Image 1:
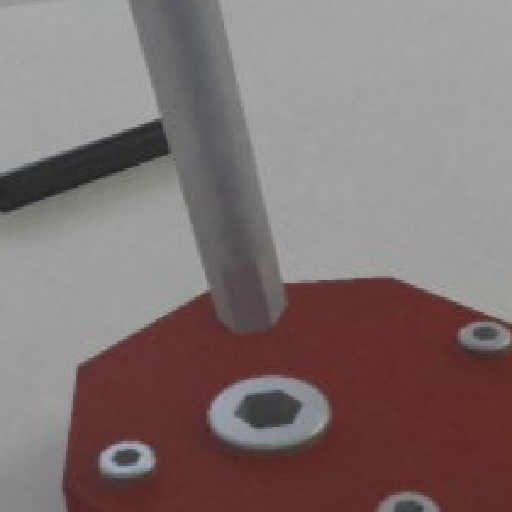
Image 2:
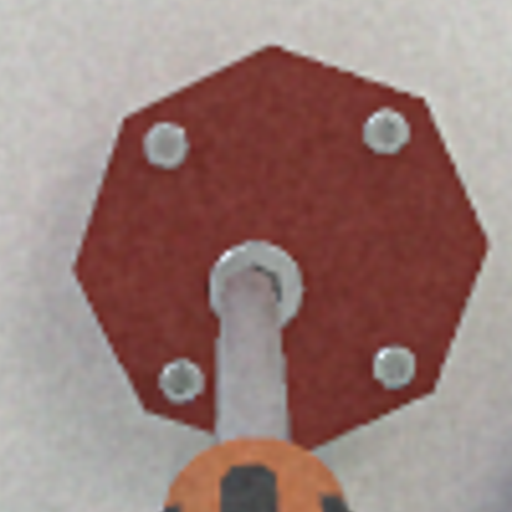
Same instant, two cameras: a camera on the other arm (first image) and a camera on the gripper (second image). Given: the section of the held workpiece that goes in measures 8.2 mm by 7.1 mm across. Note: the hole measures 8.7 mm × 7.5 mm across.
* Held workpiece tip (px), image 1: (253, 313)
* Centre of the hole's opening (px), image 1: (268, 409)
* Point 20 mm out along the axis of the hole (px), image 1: (259, 260)
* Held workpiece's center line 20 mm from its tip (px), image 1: (216, 168)
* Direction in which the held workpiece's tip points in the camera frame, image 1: [0.18, 0.62, 0.76]
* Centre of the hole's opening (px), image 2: (256, 290)
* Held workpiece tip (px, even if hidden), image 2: (248, 291)
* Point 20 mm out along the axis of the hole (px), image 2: (266, 312)
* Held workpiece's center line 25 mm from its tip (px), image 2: (250, 361)
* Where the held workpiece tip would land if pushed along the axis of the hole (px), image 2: (243, 279)
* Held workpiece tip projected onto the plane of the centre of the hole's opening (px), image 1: (259, 398)

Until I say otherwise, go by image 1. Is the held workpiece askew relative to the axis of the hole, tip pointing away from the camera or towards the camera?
Away

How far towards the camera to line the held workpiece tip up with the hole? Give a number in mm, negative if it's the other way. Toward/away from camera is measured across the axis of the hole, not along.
+2.4

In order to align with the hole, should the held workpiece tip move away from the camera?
No

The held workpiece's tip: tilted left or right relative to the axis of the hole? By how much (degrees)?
8° right

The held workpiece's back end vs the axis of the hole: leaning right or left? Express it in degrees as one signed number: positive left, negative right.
+8

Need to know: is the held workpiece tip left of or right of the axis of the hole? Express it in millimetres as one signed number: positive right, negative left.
-1.1

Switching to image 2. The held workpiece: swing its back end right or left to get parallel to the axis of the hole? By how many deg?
3° right

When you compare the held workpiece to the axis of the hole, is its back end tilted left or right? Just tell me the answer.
Left

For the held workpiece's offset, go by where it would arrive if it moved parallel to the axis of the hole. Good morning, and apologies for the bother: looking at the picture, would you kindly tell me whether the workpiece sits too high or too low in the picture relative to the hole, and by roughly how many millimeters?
Too high, by 1.7 mm
